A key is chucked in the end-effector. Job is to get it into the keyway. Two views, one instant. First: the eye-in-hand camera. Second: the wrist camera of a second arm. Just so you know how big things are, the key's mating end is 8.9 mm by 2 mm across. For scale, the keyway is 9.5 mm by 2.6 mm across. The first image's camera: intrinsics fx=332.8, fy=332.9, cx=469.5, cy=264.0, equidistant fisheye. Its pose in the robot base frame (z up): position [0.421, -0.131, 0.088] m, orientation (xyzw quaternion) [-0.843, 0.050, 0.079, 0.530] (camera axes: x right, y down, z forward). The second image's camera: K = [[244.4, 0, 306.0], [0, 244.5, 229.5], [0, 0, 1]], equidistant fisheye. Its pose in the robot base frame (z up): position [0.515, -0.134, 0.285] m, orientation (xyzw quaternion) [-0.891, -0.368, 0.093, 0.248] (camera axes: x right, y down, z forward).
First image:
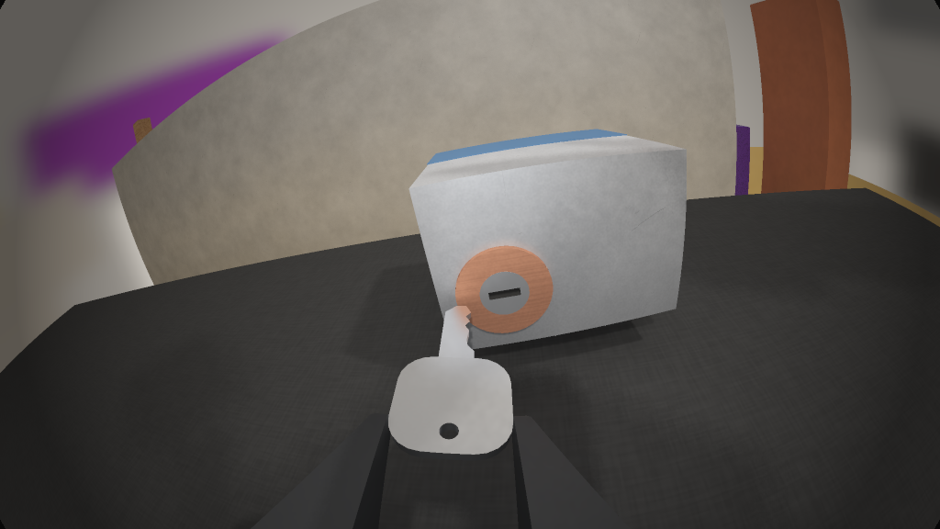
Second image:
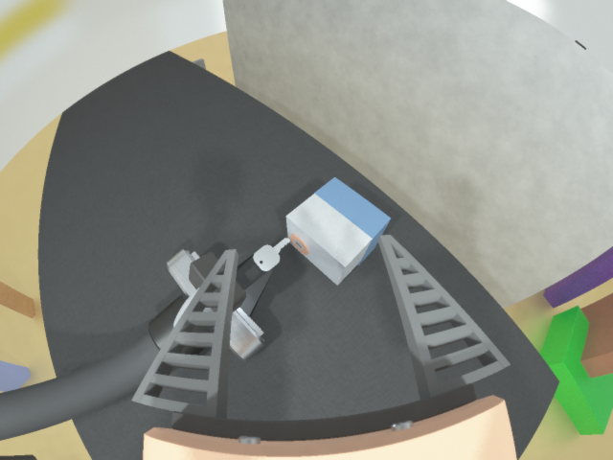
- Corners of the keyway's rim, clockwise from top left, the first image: (488, 292), (519, 287), (520, 294), (489, 300)
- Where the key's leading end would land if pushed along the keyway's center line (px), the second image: (290, 238)
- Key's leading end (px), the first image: (461, 308)
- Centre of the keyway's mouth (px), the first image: (504, 293)
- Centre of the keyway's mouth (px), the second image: (298, 245)
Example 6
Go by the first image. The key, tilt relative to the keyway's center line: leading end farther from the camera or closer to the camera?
Closer
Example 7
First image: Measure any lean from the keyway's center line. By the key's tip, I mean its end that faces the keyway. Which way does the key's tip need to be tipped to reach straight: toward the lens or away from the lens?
Away from the lens, by 5°.
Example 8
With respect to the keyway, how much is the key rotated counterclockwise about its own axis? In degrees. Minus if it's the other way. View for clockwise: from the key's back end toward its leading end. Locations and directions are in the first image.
-11
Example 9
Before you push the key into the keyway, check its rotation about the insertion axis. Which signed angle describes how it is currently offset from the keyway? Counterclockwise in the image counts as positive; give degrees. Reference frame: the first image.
-11°
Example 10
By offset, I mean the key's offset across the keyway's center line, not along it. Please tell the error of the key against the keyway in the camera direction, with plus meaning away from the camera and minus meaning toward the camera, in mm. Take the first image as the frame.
+2.7 mm
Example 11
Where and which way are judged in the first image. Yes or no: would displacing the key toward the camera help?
Yes
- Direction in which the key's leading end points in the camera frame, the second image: [0.74, -0.61, 0.28]
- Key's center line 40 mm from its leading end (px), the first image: (450, 425)
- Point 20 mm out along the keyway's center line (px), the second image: (286, 256)
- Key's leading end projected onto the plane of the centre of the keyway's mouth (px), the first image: (461, 304)
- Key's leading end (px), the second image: (289, 239)
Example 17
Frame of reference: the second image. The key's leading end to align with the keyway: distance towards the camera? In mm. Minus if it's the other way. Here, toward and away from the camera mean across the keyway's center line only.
6.1
